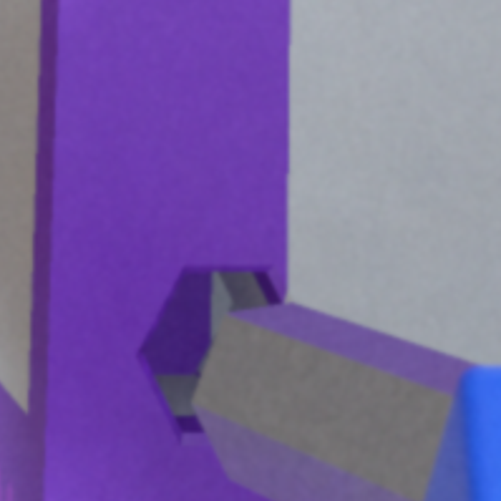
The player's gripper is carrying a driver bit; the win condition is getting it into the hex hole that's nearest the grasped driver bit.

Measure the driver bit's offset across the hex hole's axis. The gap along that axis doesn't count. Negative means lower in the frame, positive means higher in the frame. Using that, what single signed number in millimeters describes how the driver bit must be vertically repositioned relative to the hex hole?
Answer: -1 mm
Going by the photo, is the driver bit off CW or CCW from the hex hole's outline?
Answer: It's off 2.5° CCW.
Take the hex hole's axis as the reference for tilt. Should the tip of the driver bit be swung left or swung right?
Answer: It should be swung right.
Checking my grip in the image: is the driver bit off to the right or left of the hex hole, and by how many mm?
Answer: Left, 2 mm
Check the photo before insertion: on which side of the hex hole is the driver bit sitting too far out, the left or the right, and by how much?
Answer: The left, 2 mm
